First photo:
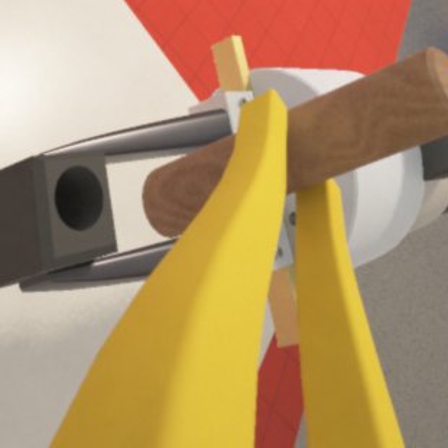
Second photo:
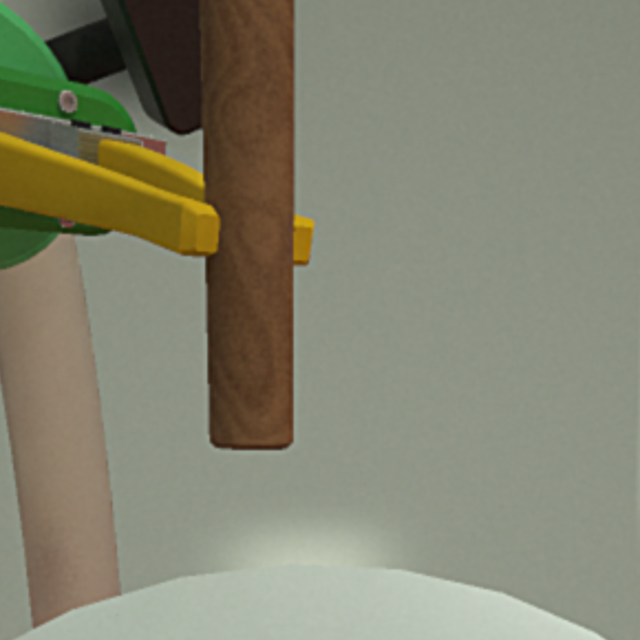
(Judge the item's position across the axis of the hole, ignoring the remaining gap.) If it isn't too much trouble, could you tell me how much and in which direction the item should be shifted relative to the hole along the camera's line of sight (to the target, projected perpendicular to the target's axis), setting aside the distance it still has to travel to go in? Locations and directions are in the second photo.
2 mm toward the camera

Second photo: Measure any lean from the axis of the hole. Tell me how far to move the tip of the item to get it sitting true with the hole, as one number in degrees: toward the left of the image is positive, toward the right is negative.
-2°

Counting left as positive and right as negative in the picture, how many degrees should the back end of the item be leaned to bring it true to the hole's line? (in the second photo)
2°

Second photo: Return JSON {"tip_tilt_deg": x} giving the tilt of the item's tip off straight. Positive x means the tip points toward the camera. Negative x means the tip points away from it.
{"tip_tilt_deg": 2}

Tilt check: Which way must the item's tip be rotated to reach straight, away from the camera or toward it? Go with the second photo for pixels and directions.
The tip must be rotated 2° away from the camera.

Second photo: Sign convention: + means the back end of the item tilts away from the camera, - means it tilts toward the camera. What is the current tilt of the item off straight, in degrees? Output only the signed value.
+2

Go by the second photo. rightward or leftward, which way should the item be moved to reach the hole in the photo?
rightward
